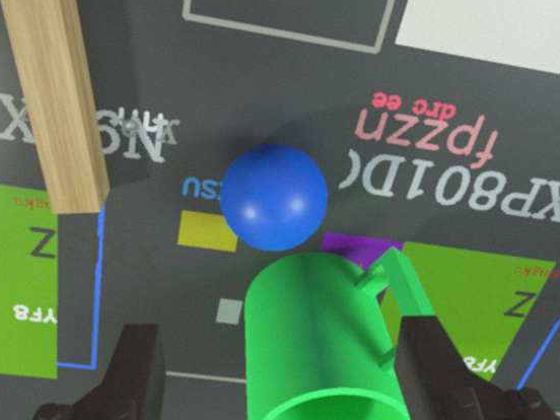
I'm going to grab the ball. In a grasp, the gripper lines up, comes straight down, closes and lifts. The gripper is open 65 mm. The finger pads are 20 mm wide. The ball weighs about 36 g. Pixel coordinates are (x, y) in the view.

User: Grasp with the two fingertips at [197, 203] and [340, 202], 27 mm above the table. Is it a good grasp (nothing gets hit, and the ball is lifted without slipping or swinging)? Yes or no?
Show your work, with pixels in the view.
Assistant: Way in: clear.
The fingers overlap it by 22 mm from their tips.
Width at the pads: 47 mm
Once gripped, the pads press on it about 10° from head-on.
Weight: about 36 g
Center of mass: [273, 197], 1 mm horizontally from the middle of where it's gripped
The pads can hold that.
Answer: Yes
